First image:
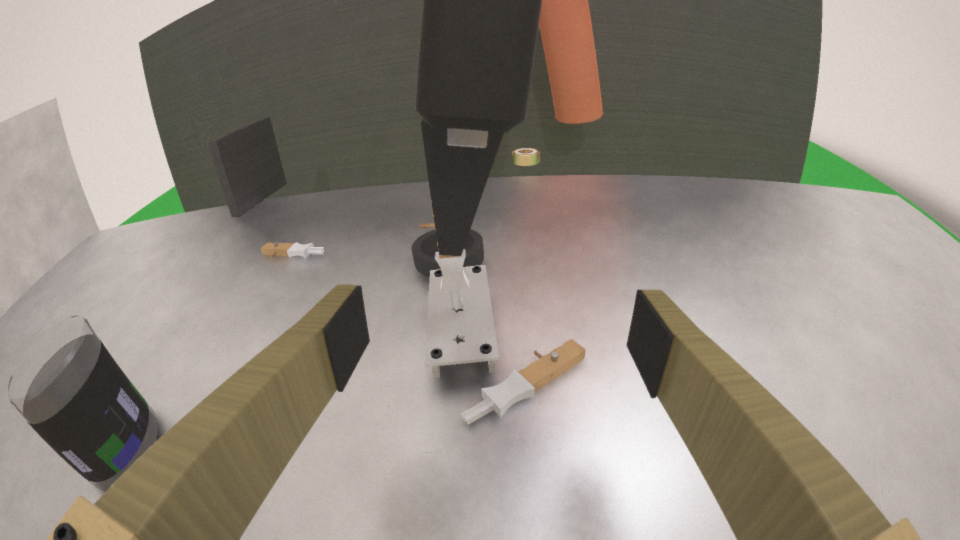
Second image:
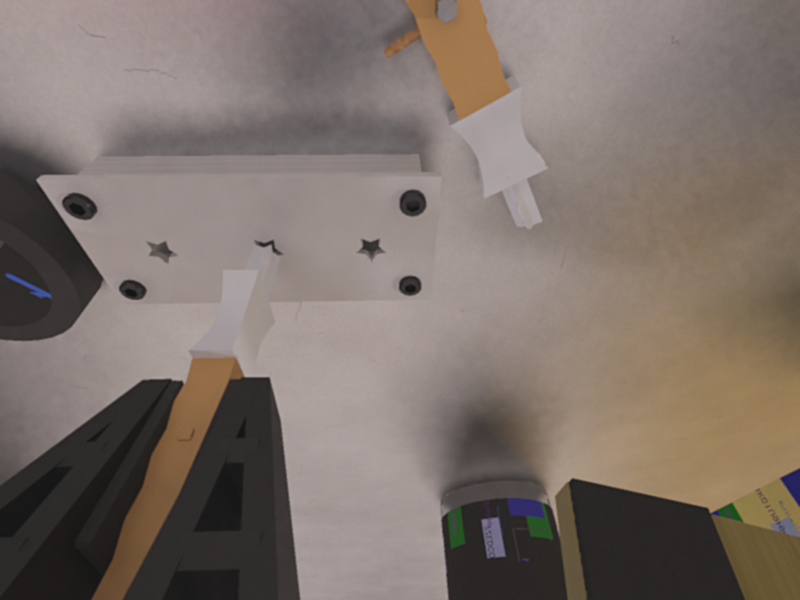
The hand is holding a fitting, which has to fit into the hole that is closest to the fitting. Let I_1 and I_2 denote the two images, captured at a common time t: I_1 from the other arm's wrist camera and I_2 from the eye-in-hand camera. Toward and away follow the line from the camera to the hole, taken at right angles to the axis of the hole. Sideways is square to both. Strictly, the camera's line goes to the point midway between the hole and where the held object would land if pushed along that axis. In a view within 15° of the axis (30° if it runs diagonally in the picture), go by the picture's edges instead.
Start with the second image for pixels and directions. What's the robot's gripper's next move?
It's lined up and straight, so guide it straight in.
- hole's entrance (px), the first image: (458, 308)
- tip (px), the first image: (457, 306)
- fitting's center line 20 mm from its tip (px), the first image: (453, 275)
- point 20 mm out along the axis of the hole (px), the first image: (453, 277)
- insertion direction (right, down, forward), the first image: [0.08, 0.83, 0.55]
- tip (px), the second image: (265, 253)
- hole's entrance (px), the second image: (266, 250)
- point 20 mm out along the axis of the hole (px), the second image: (244, 316)
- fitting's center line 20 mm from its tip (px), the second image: (243, 321)
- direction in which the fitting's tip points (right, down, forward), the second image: [-0.03, -0.71, 0.71]
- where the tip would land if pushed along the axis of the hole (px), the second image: (266, 250)
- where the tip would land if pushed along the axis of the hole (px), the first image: (458, 308)
